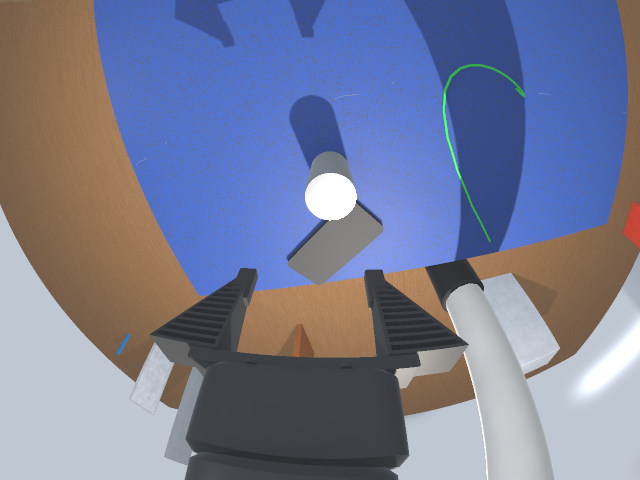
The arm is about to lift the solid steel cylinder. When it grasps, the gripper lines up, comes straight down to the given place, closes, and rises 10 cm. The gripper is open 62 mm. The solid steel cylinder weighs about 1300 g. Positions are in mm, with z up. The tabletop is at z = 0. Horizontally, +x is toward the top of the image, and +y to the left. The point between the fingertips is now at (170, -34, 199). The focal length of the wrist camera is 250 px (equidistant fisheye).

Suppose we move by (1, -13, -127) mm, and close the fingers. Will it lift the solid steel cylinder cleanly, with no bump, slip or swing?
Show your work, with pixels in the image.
Open fingertips: (299, 189) and (361, 190)
Their height above the table: 71 mm
Way in: clear.
The fingers overlap it by 19 mm from their tips.
Width at the pads: 48 mm
Once gripped, the pads press on it head-on.
Weight: about 1300 g
Center of mass: (330, 181), 1 mm horizontally from the middle of where it's gripped
The pads can hold that.
Answer: Yes

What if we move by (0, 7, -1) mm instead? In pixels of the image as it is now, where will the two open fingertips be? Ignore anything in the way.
(246, 271) and (352, 273)

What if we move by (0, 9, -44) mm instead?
(260, 233) and (345, 233)

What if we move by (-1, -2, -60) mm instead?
(277, 223) and (357, 224)

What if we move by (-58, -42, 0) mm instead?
(327, 334) and (409, 332)

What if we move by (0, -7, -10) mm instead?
(272, 262) and (373, 263)

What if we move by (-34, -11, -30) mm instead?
(286, 282) and (368, 282)

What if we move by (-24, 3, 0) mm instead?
(258, 300) and (355, 302)

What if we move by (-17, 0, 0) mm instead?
(261, 293) and (361, 295)
